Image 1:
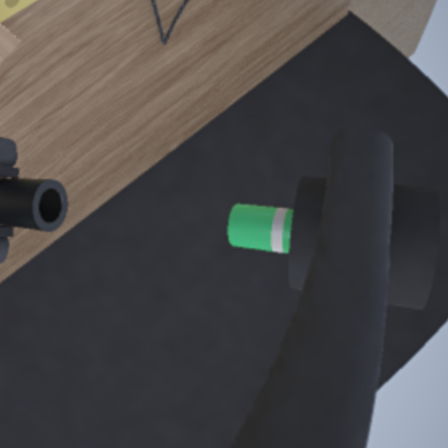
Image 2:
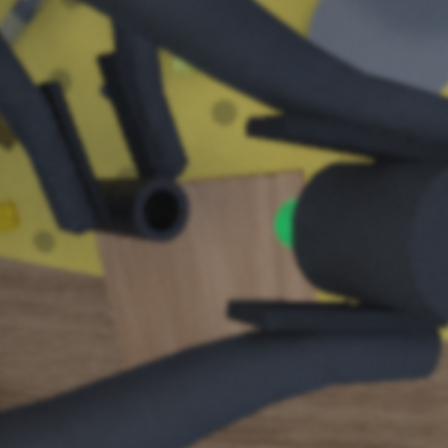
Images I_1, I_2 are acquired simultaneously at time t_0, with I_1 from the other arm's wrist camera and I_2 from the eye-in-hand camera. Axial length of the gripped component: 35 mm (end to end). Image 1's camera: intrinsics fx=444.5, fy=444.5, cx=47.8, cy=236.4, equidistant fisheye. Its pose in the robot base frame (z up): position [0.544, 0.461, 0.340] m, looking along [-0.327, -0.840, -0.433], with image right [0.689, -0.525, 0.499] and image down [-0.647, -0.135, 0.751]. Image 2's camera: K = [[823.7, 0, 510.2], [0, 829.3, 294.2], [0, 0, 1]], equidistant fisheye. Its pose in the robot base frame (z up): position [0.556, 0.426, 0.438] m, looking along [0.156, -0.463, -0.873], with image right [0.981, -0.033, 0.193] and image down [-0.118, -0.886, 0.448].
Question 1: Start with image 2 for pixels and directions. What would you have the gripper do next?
It's lined up and straight, so slide it straight in.
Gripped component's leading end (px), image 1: x=234, y=224
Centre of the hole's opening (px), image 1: x=51, y=205
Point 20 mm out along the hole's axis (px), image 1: x=124, y=212
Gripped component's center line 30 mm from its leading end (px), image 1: x=401, y=245
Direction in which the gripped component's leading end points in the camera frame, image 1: [-0.74, -0.12, 0.66]
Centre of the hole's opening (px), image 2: x=162, y=210
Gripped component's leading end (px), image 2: x=293, y=223
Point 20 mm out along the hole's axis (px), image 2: x=214, y=215
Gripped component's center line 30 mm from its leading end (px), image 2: x=437, y=238
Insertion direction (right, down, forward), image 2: [-0.78, -0.12, 0.62]
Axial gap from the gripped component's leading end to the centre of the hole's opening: 44 mm
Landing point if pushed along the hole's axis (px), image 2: x=162, y=210
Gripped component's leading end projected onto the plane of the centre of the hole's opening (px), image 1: x=51, y=205
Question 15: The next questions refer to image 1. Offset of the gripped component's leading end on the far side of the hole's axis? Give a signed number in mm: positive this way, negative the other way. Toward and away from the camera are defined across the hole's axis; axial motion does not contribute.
0
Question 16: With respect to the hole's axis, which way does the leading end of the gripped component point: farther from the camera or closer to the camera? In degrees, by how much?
0°
